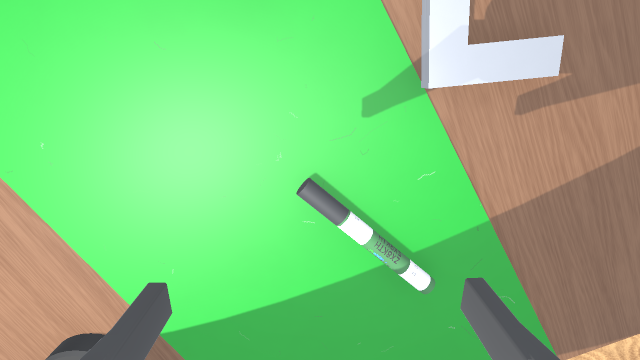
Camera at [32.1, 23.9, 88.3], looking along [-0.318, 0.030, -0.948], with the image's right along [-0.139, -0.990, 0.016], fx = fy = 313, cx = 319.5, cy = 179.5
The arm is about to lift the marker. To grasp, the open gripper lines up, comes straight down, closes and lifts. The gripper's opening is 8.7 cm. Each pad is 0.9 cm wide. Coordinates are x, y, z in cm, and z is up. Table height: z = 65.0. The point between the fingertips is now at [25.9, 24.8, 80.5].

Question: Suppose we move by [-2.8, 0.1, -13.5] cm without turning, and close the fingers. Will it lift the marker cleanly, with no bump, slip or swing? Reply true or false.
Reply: false

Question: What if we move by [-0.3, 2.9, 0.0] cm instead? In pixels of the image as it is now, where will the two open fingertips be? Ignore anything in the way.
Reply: [81, 317] and [367, 313]

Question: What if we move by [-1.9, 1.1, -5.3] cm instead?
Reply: [208, 258] and [390, 256]

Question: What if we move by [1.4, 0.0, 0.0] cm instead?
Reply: [155, 256] and [462, 252]

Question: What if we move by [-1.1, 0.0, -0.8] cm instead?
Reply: [191, 307] and [450, 303]
